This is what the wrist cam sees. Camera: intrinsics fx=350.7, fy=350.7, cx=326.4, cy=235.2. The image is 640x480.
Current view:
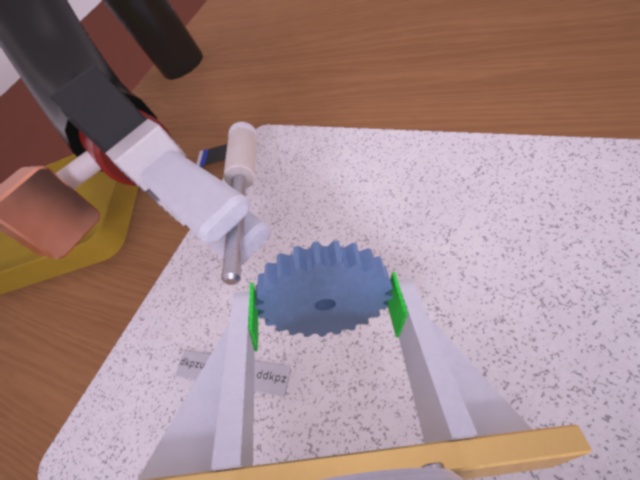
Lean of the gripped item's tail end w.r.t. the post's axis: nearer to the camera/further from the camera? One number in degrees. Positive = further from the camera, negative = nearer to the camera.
0
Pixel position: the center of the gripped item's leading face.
(322, 284)
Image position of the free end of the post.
(230, 281)
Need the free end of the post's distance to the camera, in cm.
12.3 cm
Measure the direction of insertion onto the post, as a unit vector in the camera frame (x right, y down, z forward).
[-0.12, -0.73, 0.67]
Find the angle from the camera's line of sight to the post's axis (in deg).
55
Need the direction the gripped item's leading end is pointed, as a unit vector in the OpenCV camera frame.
[-0.12, -0.73, 0.67]
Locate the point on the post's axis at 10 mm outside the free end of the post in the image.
(228, 307)
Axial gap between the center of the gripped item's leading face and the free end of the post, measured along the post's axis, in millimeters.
3 mm
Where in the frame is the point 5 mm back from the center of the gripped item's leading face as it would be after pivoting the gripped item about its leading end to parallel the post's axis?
(324, 296)
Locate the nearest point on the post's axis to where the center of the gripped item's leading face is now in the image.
(230, 290)
